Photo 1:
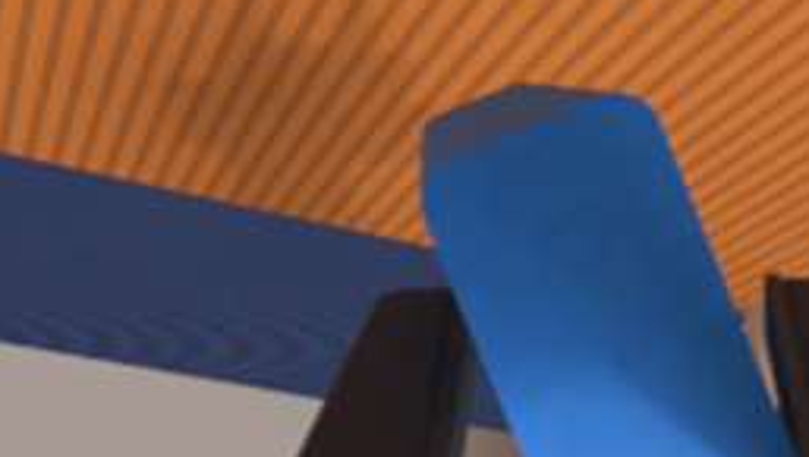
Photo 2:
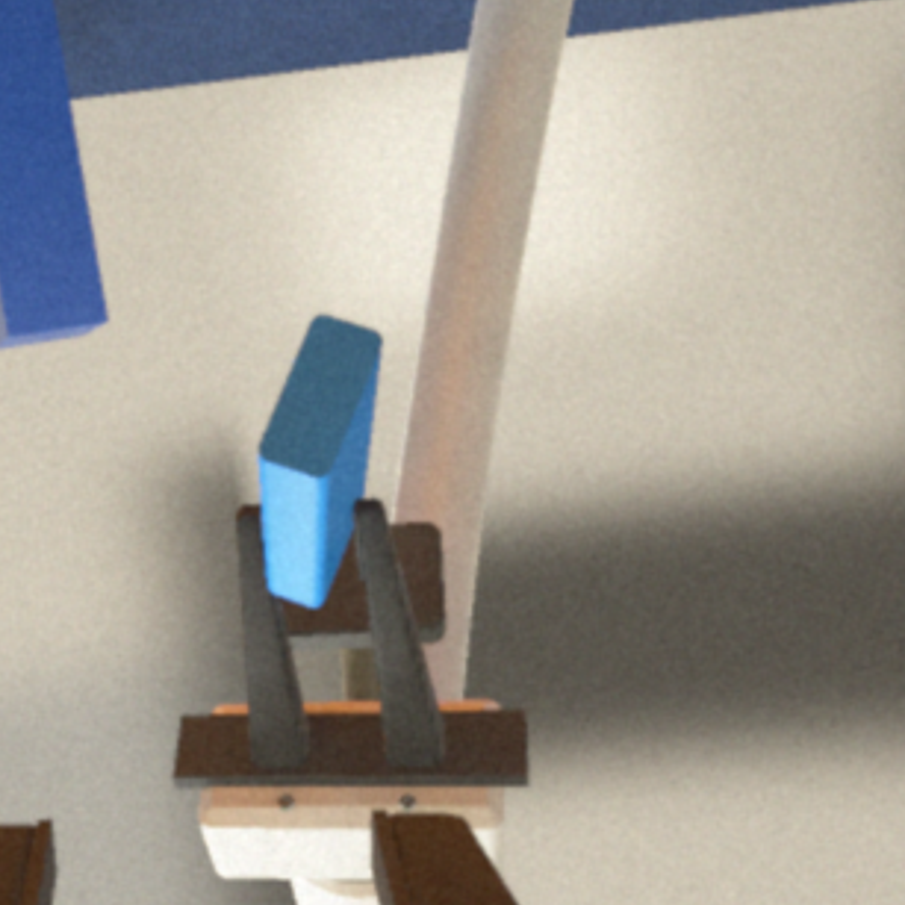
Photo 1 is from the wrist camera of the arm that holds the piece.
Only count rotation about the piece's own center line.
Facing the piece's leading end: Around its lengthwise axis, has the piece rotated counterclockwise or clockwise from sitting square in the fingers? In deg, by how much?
clockwise, 20°
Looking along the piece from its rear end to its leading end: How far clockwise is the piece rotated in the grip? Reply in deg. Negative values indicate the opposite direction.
-20
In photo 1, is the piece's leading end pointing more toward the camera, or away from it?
away
